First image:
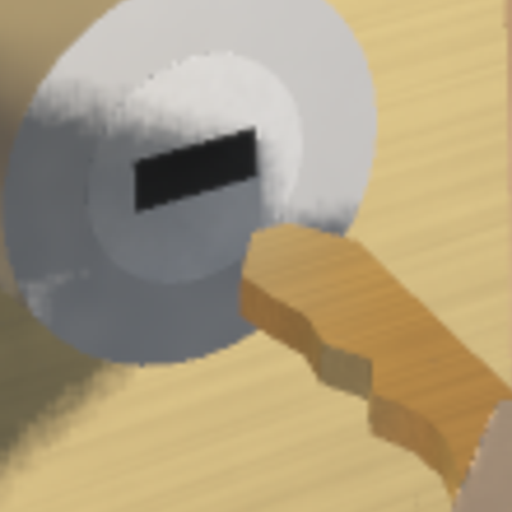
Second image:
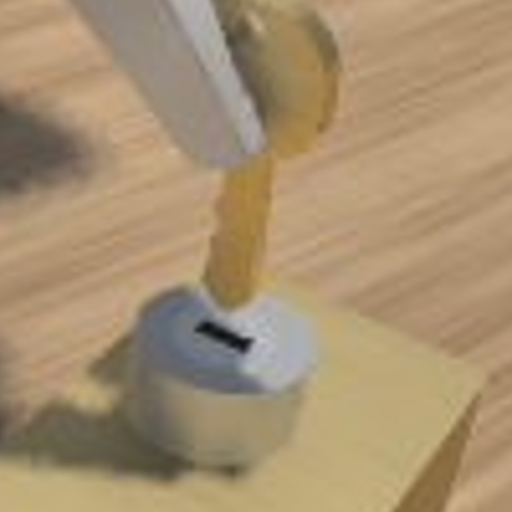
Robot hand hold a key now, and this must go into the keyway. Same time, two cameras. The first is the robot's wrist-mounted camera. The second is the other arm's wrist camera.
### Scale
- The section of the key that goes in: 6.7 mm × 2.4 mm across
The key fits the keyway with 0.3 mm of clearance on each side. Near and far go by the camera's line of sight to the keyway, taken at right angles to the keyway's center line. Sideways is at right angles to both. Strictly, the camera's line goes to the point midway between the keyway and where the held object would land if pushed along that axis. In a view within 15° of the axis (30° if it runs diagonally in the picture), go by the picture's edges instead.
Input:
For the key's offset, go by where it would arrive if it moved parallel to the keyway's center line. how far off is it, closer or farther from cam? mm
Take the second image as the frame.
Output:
closer, 2 mm
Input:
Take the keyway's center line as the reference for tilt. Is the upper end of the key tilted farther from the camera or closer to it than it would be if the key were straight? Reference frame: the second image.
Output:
closer
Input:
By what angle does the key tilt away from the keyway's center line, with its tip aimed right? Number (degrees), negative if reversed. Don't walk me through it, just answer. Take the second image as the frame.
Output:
3
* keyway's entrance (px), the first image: (196, 168)
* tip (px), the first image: (268, 247)
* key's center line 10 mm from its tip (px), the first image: (370, 349)
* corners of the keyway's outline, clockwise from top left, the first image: (132, 161), (256, 125), (258, 176), (135, 213)
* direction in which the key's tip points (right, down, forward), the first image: [-0.58, -0.39, 0.72]
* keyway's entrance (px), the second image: (224, 336)
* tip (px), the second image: (228, 303)
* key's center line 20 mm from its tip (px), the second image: (241, 170)
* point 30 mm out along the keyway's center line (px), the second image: (262, 121)
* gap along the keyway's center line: 6 mm
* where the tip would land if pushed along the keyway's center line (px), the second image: (220, 346)
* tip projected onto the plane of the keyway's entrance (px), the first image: (208, 202)
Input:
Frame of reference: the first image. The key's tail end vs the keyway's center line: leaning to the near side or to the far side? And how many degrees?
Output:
far side, 6°
